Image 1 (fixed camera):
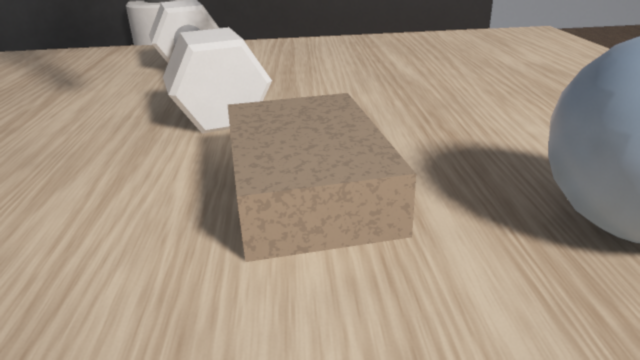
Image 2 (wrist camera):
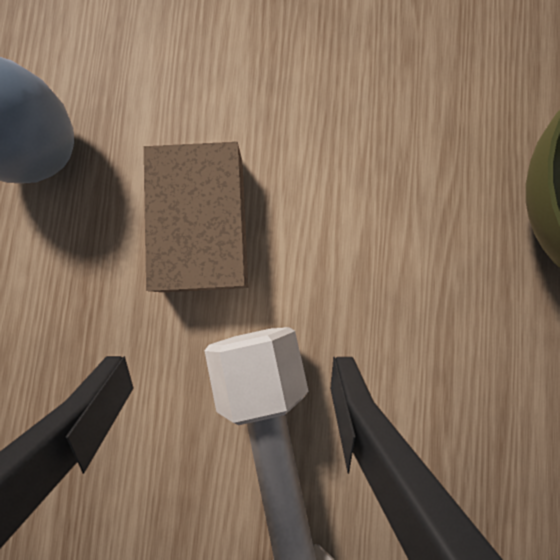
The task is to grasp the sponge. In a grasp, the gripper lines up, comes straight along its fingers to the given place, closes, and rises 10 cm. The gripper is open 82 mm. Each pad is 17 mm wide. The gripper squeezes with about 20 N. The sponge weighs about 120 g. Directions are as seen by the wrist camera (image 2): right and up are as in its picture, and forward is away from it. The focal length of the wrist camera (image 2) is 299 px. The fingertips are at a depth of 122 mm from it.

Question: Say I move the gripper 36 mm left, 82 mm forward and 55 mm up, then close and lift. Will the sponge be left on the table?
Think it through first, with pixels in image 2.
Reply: Open fingertips: (138, 254) and (258, 254)
Their height above the table: 11 mm
Way in: clear.
The fingers overlap it by 22 mm from their tips.
Width at the pads: 61 mm
Once gripped, the pads press on it head-on.
Weight: about 120 g
Center of mass: (198, 220)
The pads can hold that.
Answer: No
